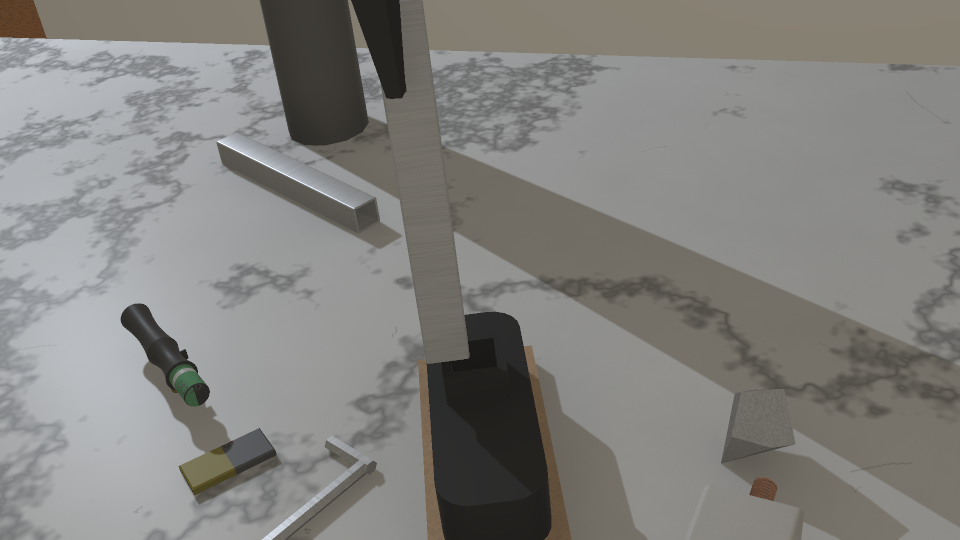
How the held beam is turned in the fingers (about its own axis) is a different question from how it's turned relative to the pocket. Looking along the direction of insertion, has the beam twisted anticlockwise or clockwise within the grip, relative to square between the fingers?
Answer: anticlockwise

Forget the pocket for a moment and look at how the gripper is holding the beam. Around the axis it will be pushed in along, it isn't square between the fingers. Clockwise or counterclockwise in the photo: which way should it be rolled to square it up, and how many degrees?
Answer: clockwise, 12 degrees

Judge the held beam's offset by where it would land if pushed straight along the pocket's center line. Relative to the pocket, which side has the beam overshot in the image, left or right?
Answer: Left

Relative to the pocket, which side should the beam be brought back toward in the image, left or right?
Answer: Right
